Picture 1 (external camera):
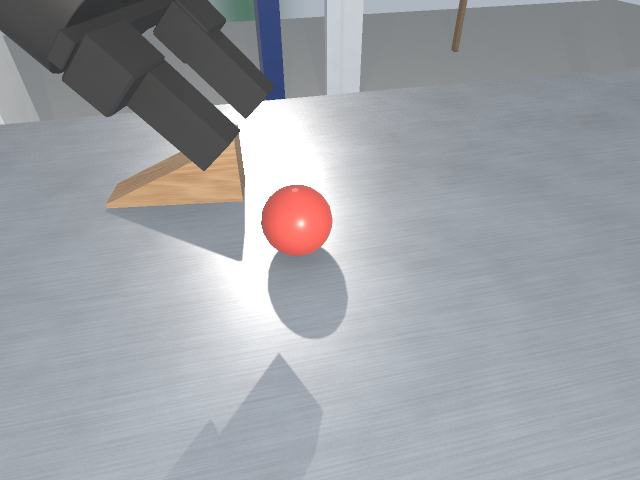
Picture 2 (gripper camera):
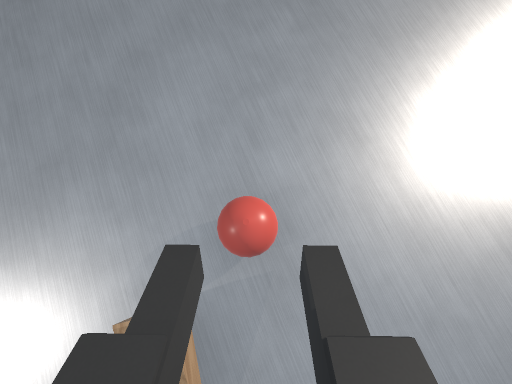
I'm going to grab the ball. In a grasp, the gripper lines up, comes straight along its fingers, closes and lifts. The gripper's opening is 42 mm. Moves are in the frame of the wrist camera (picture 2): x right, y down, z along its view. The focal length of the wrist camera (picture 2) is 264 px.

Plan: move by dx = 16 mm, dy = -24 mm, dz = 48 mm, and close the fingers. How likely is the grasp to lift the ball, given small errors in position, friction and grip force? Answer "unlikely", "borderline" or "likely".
unlikely
